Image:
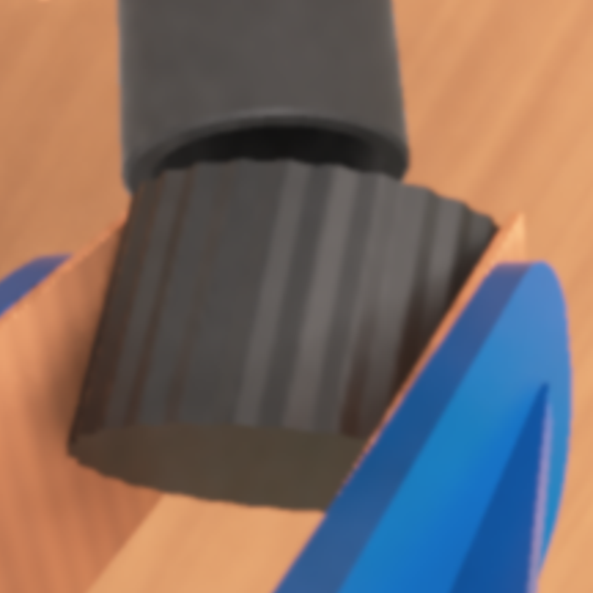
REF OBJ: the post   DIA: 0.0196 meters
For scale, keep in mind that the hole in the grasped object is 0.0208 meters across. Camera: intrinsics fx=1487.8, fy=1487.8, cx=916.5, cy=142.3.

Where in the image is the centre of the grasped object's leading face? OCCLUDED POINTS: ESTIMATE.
[332, 236]
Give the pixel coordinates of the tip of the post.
[271, 177]
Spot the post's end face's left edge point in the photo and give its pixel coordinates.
[122, 188]
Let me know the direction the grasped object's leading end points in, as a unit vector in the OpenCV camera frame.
[0.01, -0.90, 0.43]
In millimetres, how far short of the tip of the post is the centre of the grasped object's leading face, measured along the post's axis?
6.9 mm
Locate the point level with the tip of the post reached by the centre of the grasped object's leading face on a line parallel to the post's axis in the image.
[325, 150]
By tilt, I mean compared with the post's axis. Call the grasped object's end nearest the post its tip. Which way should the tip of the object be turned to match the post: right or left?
Left
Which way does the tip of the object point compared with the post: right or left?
Right
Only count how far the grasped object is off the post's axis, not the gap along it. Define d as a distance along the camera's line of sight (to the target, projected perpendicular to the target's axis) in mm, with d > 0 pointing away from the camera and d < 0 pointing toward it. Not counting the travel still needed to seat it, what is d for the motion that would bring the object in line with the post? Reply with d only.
3.6
